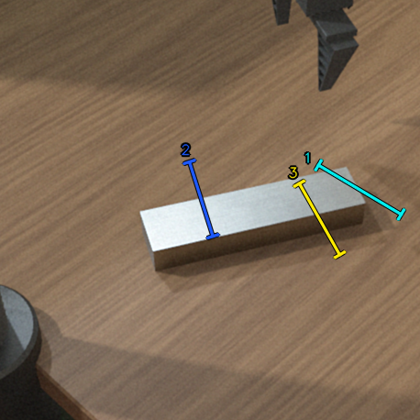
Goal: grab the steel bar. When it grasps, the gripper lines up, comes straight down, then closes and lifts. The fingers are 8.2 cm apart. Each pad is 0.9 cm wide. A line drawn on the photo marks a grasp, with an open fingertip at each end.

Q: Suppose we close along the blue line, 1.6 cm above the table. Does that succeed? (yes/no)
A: no
